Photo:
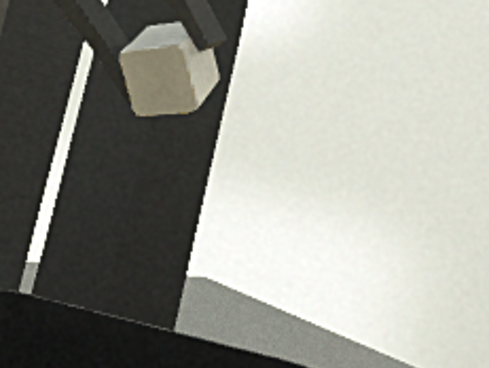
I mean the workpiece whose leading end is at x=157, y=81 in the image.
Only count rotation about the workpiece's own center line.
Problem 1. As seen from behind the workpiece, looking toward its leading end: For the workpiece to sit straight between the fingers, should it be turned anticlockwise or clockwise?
clockwise

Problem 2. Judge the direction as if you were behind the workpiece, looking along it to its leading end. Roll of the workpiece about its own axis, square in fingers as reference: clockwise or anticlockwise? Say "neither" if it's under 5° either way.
anticlockwise

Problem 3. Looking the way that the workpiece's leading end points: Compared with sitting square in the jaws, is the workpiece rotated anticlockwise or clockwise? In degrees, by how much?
anticlockwise, 28°

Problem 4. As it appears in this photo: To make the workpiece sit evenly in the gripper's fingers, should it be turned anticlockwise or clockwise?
anticlockwise
